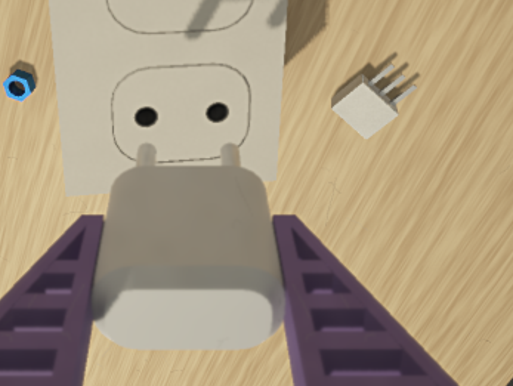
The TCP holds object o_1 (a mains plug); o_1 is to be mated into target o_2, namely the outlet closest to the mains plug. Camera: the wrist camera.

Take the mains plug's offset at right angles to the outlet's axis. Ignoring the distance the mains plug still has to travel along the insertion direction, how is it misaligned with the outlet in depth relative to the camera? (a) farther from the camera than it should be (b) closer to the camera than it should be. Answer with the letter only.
b
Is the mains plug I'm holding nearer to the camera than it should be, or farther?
It's nearer than it should be.
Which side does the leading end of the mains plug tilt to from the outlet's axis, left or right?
Right
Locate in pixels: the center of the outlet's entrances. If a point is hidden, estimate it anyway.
(182, 114)
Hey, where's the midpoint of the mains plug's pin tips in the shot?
(188, 149)
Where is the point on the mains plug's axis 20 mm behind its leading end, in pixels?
(188, 208)
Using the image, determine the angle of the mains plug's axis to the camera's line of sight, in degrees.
35
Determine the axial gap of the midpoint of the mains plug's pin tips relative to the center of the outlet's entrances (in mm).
22
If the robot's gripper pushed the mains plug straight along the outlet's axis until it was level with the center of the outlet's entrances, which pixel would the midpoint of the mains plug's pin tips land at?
(178, 101)
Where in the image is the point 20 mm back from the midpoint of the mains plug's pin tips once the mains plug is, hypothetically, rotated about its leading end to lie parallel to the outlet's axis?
(199, 208)
